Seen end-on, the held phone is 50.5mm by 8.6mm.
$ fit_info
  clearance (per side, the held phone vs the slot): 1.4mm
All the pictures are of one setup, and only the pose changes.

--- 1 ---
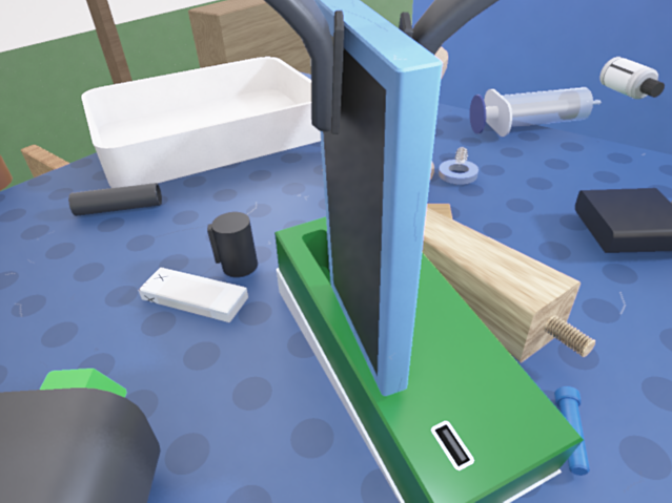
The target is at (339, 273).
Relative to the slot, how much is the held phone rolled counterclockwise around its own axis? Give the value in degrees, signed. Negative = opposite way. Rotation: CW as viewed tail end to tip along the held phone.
-7
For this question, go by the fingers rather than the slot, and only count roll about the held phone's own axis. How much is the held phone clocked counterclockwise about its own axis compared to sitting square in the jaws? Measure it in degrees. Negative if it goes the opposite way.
18
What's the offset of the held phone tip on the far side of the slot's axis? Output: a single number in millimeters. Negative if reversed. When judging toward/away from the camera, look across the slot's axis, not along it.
-29
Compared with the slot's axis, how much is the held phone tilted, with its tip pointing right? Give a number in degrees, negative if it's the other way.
3
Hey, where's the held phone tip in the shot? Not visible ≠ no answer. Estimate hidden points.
(365, 331)
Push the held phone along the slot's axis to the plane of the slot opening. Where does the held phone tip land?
(365, 335)

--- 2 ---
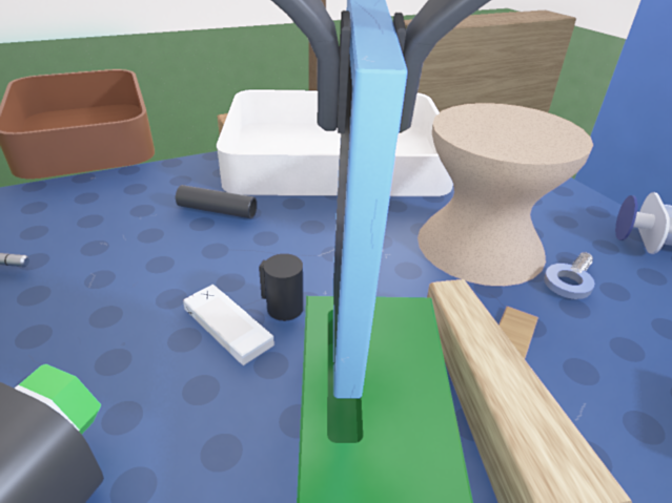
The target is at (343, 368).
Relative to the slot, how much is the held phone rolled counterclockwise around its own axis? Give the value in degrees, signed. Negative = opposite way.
0
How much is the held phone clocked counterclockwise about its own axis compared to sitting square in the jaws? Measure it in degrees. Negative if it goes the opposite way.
0
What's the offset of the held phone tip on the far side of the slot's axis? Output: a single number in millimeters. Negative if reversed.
7
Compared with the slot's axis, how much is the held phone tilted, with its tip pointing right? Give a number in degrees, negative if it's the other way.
0
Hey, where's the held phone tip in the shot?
(345, 332)
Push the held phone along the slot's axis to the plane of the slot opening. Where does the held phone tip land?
(344, 352)

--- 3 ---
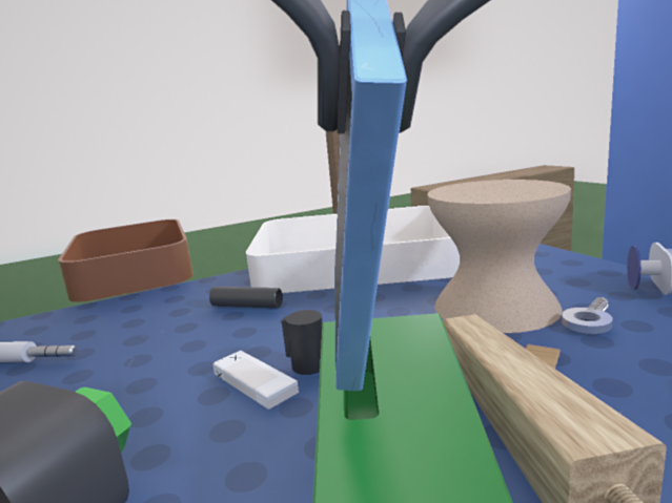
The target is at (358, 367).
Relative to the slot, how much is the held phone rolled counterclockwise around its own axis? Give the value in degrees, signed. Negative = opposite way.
0
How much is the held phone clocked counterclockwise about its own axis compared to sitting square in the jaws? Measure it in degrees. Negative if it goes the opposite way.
0
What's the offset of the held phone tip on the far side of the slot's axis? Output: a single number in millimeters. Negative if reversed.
-2
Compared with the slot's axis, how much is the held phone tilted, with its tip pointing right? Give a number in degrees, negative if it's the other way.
-6
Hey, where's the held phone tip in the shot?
(347, 324)
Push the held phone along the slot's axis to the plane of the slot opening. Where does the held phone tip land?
(351, 370)

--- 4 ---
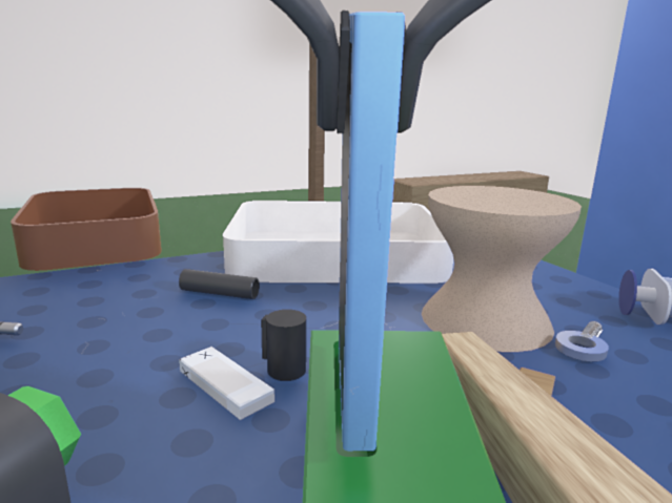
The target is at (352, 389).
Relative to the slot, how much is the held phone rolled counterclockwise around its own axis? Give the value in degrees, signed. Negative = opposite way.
0
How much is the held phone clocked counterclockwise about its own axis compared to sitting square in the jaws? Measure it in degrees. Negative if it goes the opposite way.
0
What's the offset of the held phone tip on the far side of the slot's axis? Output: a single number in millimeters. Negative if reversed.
-7
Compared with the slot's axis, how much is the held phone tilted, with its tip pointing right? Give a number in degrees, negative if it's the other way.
1
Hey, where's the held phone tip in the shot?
(354, 384)
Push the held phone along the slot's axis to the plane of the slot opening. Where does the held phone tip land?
(353, 403)

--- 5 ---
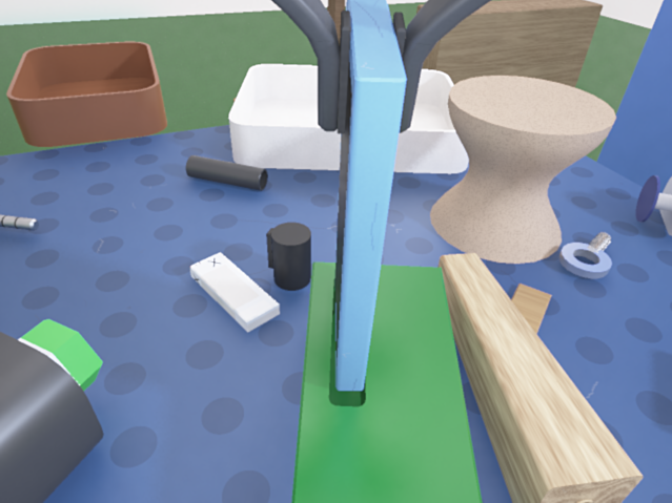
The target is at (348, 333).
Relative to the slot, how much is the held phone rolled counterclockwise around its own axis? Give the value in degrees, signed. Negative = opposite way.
2
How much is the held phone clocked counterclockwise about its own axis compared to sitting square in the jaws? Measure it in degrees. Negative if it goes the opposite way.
0
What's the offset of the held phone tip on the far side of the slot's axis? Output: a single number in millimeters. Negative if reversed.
3
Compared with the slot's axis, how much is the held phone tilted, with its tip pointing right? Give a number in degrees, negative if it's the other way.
0
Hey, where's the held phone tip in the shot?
(347, 325)
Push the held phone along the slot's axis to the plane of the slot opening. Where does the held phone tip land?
(347, 325)

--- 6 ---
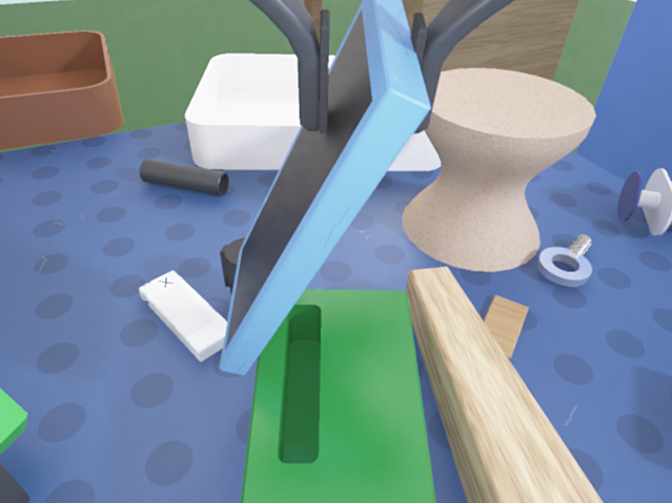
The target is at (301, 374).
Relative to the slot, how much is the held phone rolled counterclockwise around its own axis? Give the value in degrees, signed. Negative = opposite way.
0
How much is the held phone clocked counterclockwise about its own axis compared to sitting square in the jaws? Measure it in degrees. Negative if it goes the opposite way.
0
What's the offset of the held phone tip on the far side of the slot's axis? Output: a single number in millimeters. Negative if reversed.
28
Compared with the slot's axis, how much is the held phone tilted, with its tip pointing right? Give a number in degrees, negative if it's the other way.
-24
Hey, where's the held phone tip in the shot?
(242, 306)
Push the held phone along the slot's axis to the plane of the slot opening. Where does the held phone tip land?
(243, 309)

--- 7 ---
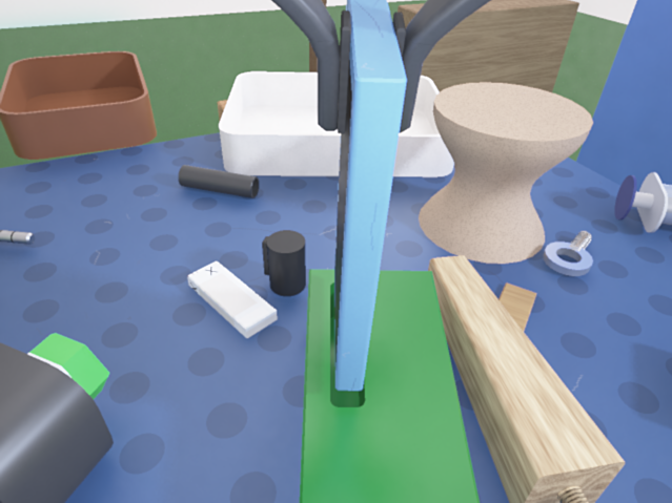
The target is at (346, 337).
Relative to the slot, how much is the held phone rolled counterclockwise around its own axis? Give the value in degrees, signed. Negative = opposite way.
0
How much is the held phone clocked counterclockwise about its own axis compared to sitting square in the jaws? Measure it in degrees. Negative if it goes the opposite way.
0
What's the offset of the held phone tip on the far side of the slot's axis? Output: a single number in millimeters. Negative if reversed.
0
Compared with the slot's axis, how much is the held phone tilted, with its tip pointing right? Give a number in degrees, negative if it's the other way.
0
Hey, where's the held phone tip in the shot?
(347, 324)
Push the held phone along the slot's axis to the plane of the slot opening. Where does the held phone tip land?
(346, 337)

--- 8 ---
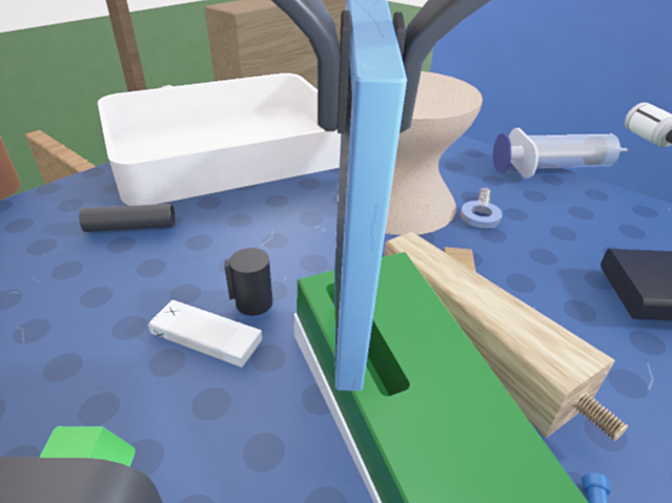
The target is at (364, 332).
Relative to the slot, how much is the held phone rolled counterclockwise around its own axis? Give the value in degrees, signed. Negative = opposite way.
-22
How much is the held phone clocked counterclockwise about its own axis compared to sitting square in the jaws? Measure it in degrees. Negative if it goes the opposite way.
0
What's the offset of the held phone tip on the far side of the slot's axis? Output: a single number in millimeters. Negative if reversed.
-6
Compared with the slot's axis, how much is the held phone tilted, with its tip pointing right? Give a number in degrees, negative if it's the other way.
2
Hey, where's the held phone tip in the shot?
(347, 324)
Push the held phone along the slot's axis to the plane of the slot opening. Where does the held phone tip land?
(344, 343)
